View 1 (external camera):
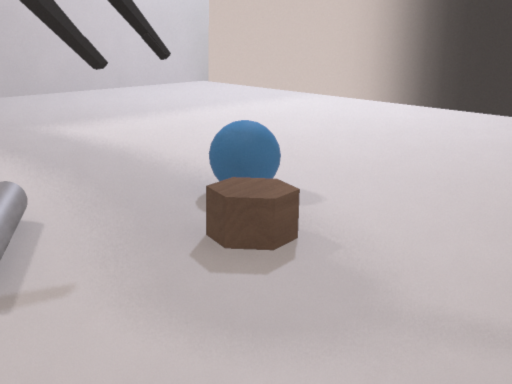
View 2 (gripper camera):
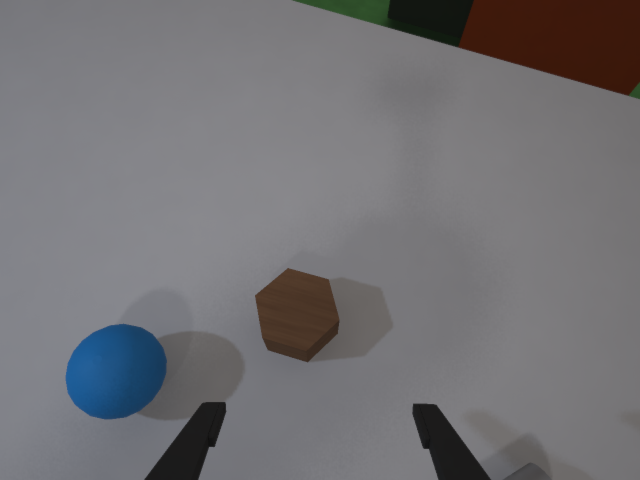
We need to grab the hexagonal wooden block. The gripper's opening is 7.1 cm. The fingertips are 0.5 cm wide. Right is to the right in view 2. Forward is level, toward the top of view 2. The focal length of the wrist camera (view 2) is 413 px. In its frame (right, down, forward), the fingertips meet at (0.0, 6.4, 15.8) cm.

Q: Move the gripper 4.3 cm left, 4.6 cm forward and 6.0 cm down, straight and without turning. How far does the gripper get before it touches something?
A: All the way

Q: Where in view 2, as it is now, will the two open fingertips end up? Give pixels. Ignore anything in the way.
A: (179, 333) and (305, 334)

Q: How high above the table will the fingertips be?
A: 3.8 cm
